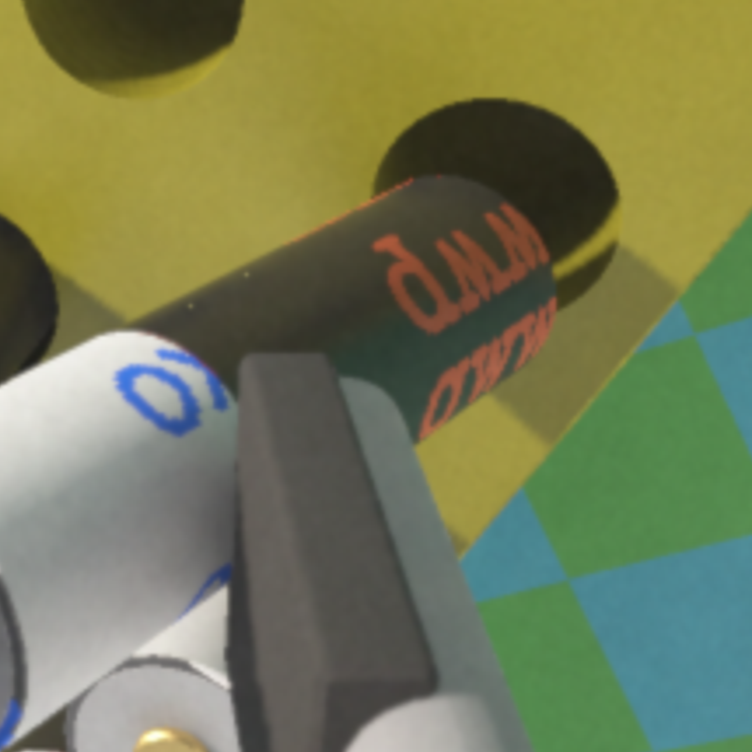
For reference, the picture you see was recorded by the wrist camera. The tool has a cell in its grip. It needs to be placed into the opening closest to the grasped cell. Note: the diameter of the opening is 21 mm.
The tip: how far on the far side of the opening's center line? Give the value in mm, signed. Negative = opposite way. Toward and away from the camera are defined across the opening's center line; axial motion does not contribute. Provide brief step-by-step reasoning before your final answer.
Tip at [456, 277], opening at [493, 213]
Gap along the axis ≈ 4.8 mm
Pushed straight in, it lands at [462, 255]
Its miss has a component of 49.1 px farther from the camera
Scale that way ≈ 10.54 px/mm
Offset = 49.1 / 10.54 = 4.7 mm
Answer: 4.7
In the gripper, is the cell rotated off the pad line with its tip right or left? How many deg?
42 degrees right
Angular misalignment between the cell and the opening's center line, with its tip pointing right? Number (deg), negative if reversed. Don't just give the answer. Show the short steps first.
Tip at [456, 277]
50 mm back along its center line: [75, 510]
If it were straight, that would be at [356, 624]
The difference has a component of 307.4 px left
At about 16.61 px/mm, that's 307.4 / 16.61 = 18.5 mm
Its rear end leans asin(18.5 / 50) = 22° that way, so its tip points right
Answer: 22
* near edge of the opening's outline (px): [524, 101]
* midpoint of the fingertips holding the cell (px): [34, 512]
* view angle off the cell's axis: 34 degrees
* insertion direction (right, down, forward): [0.34, -0.34, 0.88]
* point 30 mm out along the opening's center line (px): [452, 370]
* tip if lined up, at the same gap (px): [487, 234]
